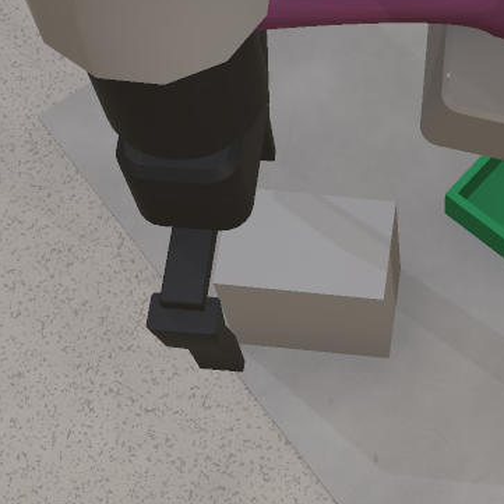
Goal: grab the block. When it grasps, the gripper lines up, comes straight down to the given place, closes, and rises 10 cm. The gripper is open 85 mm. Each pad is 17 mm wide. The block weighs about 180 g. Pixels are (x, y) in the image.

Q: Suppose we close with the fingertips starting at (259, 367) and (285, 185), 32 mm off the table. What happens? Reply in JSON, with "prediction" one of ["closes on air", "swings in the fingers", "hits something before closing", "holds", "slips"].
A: {"prediction": "holds"}
